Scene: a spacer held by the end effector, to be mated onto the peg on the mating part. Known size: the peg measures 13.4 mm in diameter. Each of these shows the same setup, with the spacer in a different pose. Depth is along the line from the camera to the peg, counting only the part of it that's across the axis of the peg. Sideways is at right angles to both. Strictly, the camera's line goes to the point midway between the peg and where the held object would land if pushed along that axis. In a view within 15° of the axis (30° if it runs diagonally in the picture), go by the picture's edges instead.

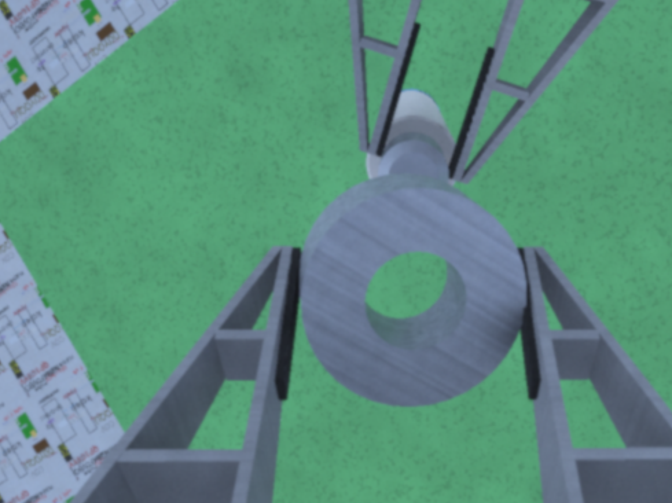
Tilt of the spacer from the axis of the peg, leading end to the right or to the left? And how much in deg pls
Left, 8 degrees
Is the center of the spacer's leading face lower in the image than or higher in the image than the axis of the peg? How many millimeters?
Lower, 12 mm
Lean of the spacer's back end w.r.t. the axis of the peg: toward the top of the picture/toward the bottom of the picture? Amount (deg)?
0 degrees
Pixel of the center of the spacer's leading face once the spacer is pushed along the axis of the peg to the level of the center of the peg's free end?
(403, 240)

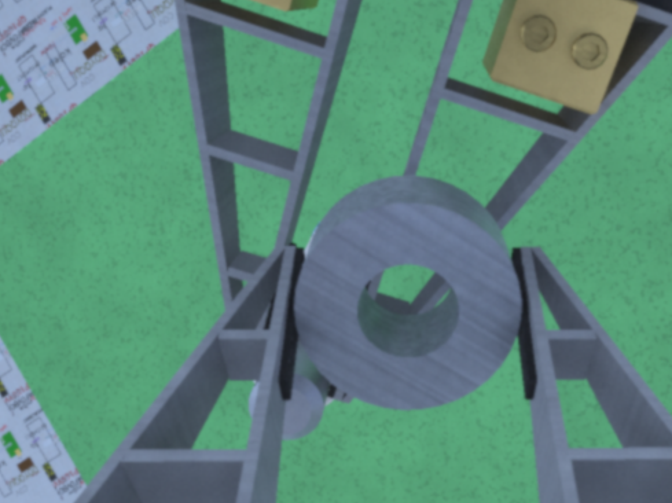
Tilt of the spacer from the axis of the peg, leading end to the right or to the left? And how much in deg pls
Left, 1 degree
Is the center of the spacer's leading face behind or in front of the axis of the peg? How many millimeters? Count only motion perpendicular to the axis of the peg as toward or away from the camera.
In front, 31 mm
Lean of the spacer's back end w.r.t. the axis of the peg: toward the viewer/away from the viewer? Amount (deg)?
Away, 6 degrees
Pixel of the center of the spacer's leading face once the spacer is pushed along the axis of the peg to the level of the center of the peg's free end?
(408, 265)

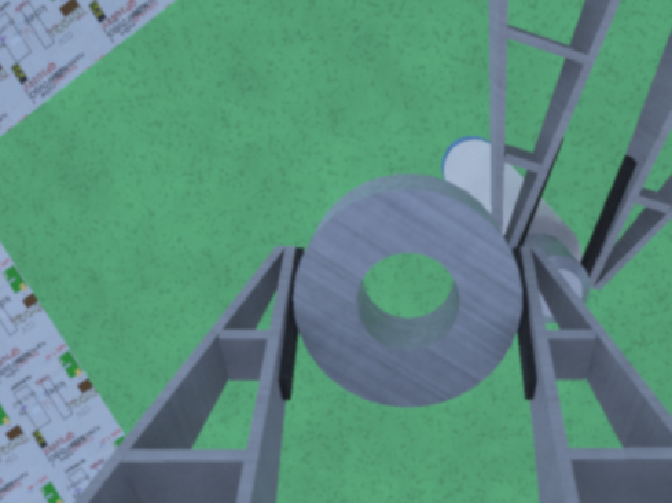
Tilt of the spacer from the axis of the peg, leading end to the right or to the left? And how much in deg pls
Right, 2 degrees
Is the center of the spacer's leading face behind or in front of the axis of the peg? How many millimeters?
In front, 20 mm
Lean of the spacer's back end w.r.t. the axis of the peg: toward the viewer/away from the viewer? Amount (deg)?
Toward, 3 degrees
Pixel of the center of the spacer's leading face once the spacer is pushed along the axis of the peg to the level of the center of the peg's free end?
(404, 249)

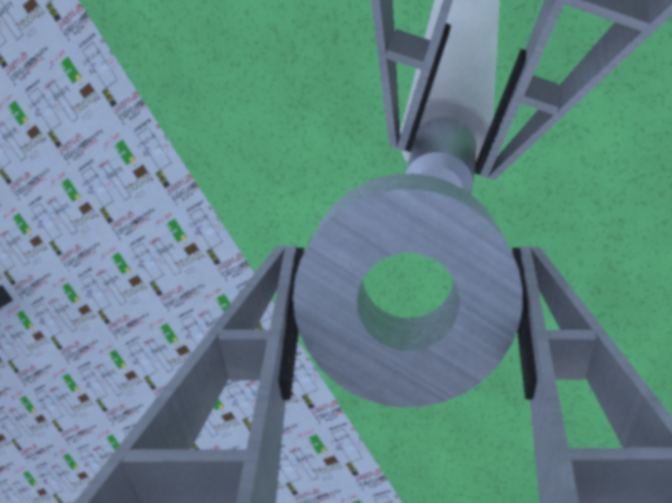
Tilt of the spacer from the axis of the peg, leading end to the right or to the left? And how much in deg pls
Left, 3 degrees
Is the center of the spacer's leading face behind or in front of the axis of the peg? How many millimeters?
In front, 1 mm
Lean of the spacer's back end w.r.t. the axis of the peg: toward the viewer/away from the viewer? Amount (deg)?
Toward, 21 degrees
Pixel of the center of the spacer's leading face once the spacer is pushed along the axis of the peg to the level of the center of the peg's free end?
(425, 183)

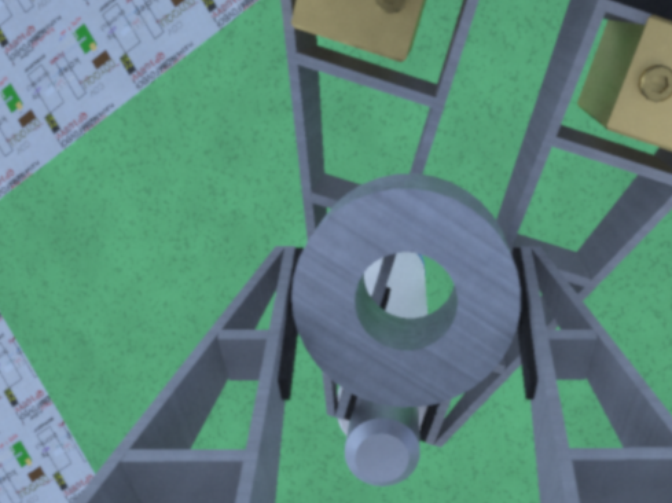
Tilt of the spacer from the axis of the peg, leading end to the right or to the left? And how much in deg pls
Right, 2 degrees
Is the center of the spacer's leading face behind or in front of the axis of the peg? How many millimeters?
In front, 34 mm
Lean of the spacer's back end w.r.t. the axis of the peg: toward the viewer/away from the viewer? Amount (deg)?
0 degrees
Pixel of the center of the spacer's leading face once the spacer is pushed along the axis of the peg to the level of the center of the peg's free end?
(409, 271)

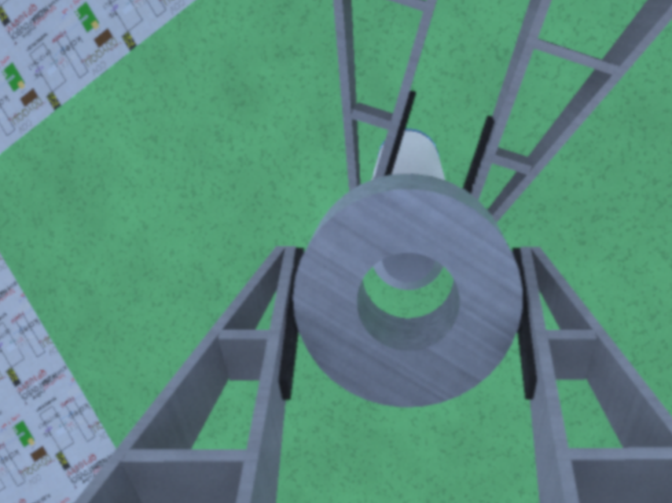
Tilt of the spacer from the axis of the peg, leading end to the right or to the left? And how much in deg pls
0 degrees
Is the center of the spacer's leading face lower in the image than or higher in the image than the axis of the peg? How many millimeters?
0 mm
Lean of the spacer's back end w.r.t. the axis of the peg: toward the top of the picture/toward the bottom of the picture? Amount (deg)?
0 degrees
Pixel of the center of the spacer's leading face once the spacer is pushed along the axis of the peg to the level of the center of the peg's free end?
(408, 256)
